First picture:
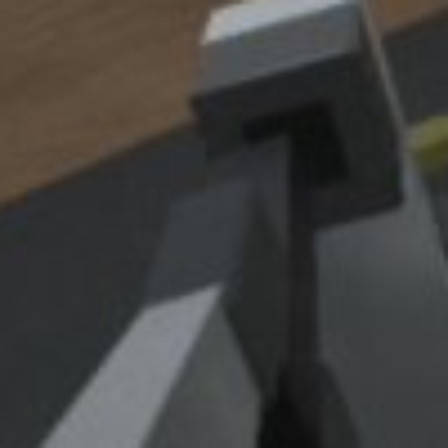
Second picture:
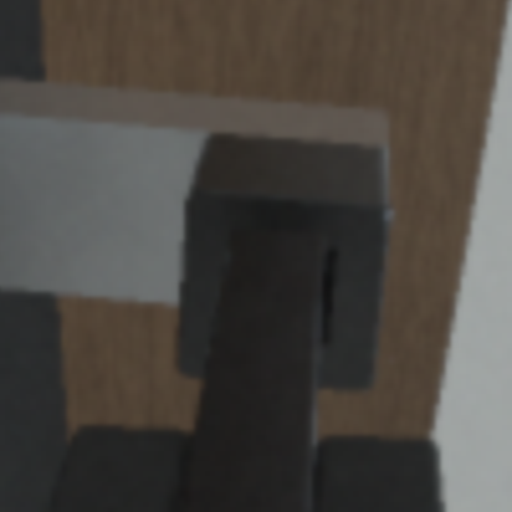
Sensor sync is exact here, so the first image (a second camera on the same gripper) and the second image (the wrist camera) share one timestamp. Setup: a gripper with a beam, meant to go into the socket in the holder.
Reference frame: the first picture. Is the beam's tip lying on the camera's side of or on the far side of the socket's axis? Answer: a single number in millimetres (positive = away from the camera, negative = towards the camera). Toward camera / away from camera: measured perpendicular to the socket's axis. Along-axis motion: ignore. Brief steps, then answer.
The first picture: tip at (264, 181), socket at (297, 152)
The second picture: tip at (276, 275), socket at (281, 293)
Let g be the gap along the axis, d the offset away from the first picture's camera, and s the offset to the right in the first picture
s ≈ -3.5 mm
In the first picture it looks 4.0 mm out along the axis: 0.34 g + 0.94 d + 0.02 s = 4.0
In the second picture it looks -1.9 mm out along the axis: 0.35 g - 0.36 d + 0.86 s = -1.9
Solving: g = 5.6 mm, d = 2.3 mm
Answer: 2.3
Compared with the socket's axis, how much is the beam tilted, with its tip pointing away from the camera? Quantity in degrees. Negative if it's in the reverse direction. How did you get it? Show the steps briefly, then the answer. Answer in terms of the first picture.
If it were straight, the beam would be seen about 21° from end-on
It's seen about 20° from end-on
Its rear end leans 21 - 20 = 1° towards the camera, so its tip points away from the camera
Answer: 1
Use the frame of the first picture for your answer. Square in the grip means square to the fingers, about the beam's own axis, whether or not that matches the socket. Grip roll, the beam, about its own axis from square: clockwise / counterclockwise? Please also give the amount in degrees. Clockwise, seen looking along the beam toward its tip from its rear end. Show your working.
Across its tip, its midline runs from (226, 195) to (302, 168)
Square in the fingers, that would run from (226, 195) to (302, 168)
So it's rolled about 0°
Answer: 0°
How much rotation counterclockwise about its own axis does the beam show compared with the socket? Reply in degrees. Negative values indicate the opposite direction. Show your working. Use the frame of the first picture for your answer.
Across its tip, its midline runs from (226, 195) to (302, 168)
Matched to the socket, that would run from (225, 193) to (303, 170)
So it's rolled about 3° counterclockwise
Answer: 3
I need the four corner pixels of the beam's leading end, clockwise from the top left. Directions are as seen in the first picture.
(211, 158), (288, 132), (317, 204), (240, 230)
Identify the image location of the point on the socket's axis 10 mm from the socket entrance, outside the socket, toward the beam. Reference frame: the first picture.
(294, 180)
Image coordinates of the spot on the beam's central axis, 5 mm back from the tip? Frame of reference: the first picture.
(263, 196)
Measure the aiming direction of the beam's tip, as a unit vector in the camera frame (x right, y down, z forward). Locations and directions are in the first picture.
[-0.01, -0.26, 0.97]
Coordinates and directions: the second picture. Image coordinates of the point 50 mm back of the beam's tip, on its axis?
(250, 506)
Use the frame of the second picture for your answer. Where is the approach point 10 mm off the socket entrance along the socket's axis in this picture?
(277, 326)
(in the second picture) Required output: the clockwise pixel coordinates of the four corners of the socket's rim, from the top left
(233, 240), (337, 249), (328, 345), (226, 337)
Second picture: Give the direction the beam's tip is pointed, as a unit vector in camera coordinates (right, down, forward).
[0.03, -0.31, 0.95]
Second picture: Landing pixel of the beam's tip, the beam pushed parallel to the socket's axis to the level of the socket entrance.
(278, 257)
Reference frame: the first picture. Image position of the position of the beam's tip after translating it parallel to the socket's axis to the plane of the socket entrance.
(267, 165)
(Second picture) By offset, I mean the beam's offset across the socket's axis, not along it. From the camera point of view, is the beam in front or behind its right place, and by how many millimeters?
In front, 4.1 mm
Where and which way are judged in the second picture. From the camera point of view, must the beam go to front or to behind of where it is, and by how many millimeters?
To behind, 4.1 mm
